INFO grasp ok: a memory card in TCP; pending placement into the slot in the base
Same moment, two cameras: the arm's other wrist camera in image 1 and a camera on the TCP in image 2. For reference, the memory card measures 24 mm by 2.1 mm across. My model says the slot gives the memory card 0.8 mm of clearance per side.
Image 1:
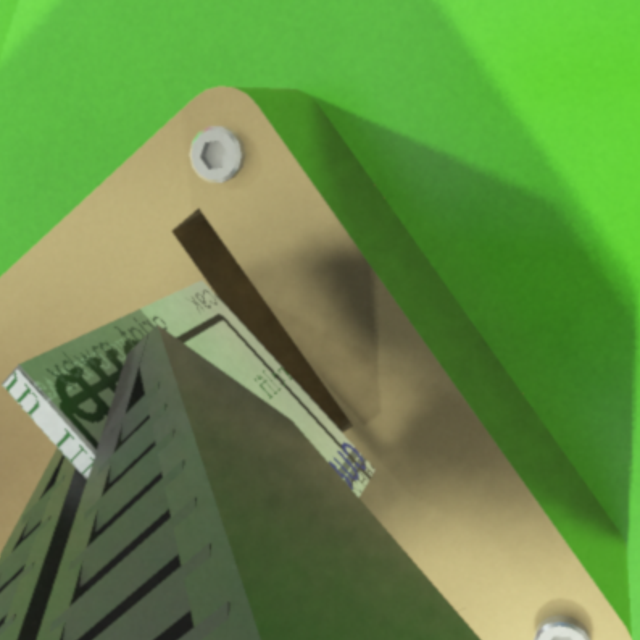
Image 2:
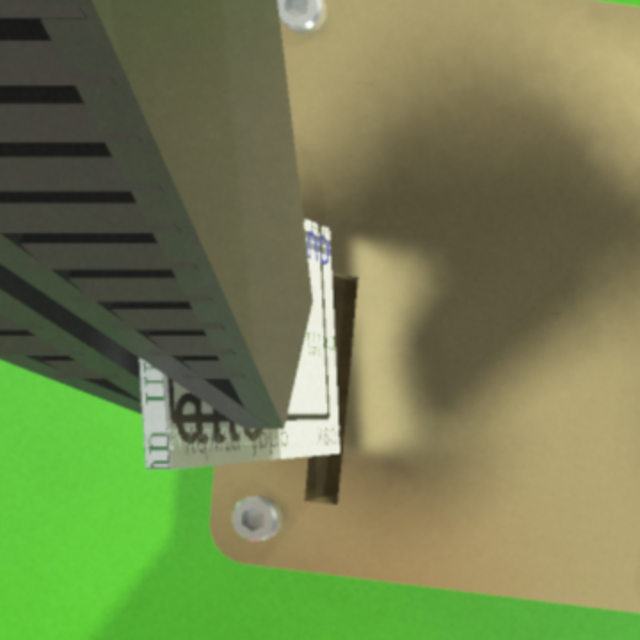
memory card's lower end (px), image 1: (281, 380)
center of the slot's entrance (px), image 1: (261, 327)
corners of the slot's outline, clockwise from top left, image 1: (171, 231), (198, 207), (353, 426), (322, 445)
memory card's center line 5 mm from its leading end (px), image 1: (264, 395)
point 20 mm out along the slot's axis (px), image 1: (180, 383)
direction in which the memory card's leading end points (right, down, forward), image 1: [0.39, -0.29, 0.87]
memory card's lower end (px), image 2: (325, 342)
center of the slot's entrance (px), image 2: (331, 390)
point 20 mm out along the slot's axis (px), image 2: (239, 385)
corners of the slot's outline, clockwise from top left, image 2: (324, 272), (358, 276), (337, 505), (304, 500)
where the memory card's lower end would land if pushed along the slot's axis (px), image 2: (337, 344)
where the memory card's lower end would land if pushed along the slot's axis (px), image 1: (290, 372)

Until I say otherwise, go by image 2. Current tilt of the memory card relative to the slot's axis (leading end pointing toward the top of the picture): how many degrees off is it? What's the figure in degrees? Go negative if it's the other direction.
0.0

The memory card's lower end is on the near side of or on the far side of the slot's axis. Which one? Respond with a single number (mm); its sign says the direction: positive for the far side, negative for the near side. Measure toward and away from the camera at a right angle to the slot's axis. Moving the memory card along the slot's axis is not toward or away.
-0.4

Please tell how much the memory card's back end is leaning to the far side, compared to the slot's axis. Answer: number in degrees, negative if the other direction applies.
0.0

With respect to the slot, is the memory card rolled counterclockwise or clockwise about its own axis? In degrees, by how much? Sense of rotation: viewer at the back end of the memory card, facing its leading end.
7.7° counterclockwise

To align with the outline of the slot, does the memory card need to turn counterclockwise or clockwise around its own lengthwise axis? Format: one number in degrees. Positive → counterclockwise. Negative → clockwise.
-7.7
